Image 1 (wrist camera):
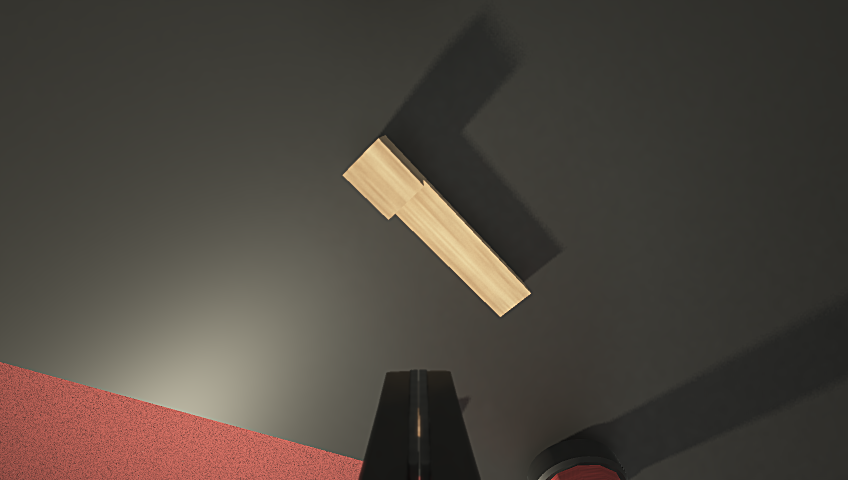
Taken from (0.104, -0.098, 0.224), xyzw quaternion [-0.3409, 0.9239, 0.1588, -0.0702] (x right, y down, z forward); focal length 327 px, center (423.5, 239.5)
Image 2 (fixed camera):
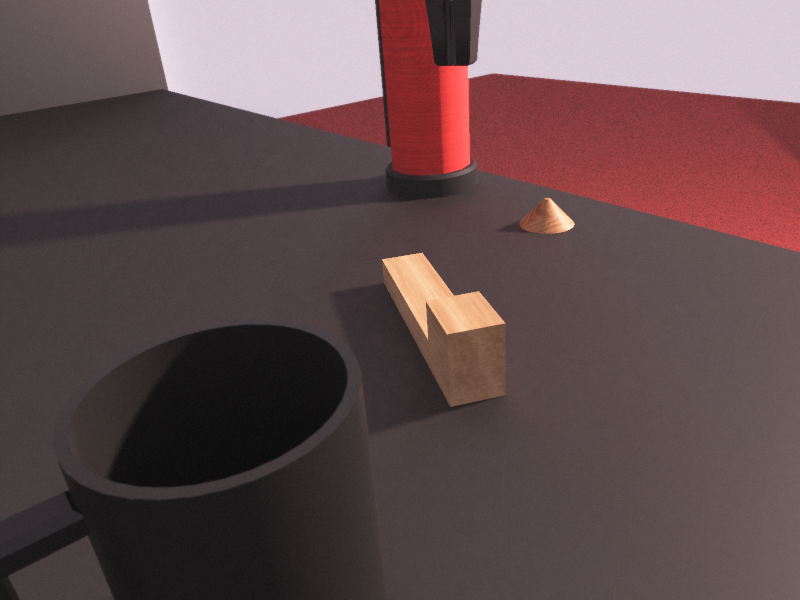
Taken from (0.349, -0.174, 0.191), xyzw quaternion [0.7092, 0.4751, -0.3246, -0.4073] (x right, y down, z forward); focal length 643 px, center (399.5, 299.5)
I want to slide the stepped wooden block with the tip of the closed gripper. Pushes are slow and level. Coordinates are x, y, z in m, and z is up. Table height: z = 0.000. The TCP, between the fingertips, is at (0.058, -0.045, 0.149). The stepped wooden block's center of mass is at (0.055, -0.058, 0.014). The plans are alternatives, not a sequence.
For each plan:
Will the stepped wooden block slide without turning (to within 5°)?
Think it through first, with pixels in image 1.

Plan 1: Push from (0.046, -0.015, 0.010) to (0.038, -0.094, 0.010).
Center of mass: (433, 220)
Path: (403, 270) to (488, 195)
Looking along the push, its line passes 0.013 m right of the center of mass.
Pushing on the right turns it counterclockwise.
Answer: No

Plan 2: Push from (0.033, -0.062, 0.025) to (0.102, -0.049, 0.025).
Center of mass: (433, 220)
Path: (464, 241) to (366, 189)
The line of the push goes through the center of mass.
That leaves almost no lever to turn it.
Answer: Yes

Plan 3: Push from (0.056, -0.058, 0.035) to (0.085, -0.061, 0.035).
Center of mass: (433, 220)
Path: (433, 229) to (399, 194)
The line of the push goes through the center of mass.
That leaves almost no lever to turn it.
Answer: Yes

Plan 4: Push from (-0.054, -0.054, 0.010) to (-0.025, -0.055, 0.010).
Center of mass: (433, 220)
Path: (537, 311) to (512, 289)
The line of the push goes through the center of mass.
That leaves almost no lever to turn it.
Answer: Yes

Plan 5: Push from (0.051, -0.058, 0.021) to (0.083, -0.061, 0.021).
Center of mass: (433, 220)
Path: (438, 227) to (403, 192)
The line of the push goes through the center of mass.
That leaves almost no lever to turn it.
Answer: Yes

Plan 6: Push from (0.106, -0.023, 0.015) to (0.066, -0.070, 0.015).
Center of mass: (433, 220)
Path: (339, 212) to (433, 197)
Looking along the push, its line passes 0.016 m left of the center of mass.
Pushing on the left turns it clockwise.
Answer: No
